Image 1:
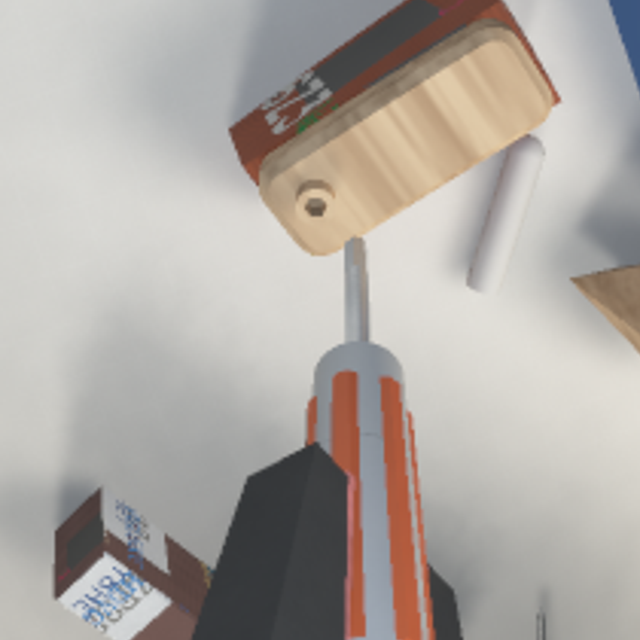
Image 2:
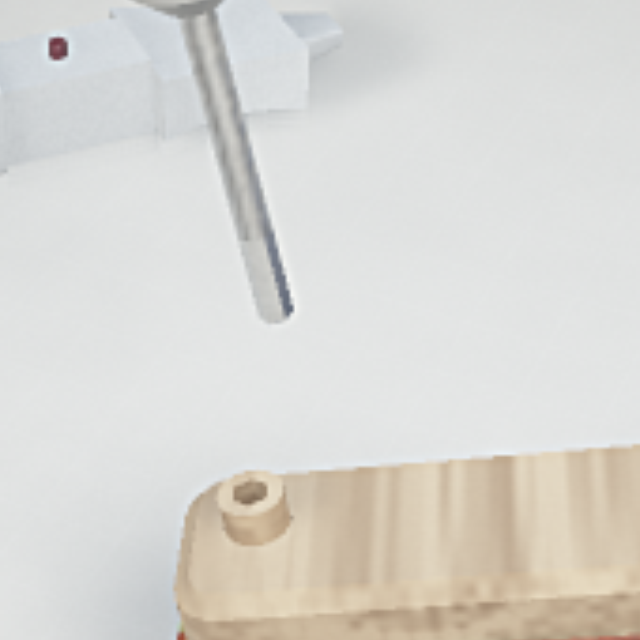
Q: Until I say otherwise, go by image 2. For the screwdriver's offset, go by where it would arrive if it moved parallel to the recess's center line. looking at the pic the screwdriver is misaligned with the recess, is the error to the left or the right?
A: to the right

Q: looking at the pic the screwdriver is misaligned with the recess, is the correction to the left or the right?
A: to the left

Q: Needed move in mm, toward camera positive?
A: -1.8 mm

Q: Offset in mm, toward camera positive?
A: 1.8 mm

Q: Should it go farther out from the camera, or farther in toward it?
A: Farther out from the camera, 1.8 mm.

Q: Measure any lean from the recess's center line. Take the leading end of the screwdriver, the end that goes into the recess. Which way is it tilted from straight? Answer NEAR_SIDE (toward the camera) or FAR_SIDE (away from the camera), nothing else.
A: NEAR_SIDE

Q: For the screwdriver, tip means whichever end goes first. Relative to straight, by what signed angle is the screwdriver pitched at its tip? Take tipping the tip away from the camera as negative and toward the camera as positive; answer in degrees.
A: +2°

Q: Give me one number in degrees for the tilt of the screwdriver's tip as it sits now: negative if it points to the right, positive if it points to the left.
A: -2°

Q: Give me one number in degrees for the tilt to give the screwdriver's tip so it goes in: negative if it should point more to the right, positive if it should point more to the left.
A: +2°

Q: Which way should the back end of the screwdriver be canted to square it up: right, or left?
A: It should be canted right.
